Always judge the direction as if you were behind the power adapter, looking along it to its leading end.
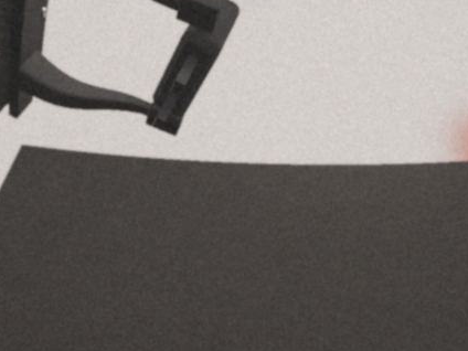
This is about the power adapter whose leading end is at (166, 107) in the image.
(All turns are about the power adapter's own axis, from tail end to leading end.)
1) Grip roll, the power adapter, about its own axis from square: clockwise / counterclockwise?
counterclockwise
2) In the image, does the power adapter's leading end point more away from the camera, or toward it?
toward
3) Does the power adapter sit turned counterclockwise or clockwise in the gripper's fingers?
counterclockwise
